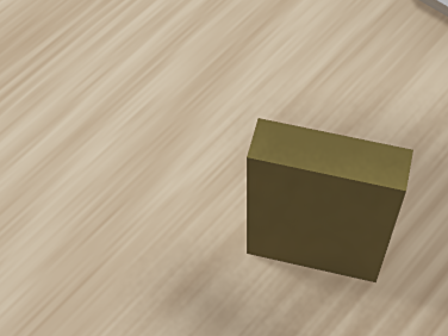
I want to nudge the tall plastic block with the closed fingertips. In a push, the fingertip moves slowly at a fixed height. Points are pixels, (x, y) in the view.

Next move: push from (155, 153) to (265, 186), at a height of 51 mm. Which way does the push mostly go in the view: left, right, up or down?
right

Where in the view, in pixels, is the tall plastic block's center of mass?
(321, 206)

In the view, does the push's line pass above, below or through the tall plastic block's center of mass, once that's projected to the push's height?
Through it

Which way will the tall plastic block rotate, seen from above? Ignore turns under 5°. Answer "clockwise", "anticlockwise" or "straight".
straight
